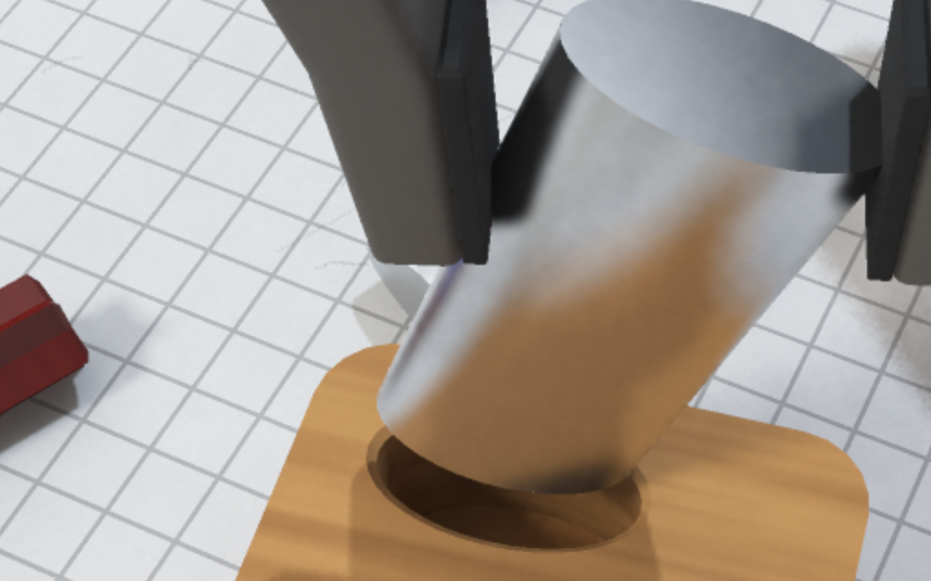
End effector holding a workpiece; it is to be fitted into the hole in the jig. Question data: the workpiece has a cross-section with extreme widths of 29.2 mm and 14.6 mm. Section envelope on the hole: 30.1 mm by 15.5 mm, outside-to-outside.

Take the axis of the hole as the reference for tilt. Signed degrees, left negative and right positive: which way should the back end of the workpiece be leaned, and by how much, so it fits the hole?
-20°
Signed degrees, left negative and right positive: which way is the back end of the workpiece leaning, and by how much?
+20°
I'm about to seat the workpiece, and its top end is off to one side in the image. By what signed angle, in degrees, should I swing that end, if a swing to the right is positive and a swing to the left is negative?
-20°
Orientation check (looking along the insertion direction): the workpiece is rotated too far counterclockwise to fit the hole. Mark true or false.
True
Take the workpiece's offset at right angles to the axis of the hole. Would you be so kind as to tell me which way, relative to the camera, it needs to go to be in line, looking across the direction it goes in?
Toward the camera
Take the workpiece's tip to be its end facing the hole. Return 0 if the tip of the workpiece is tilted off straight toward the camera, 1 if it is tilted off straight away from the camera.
1
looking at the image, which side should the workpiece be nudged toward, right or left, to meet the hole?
left
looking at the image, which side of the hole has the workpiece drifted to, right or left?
right
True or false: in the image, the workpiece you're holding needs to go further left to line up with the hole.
True
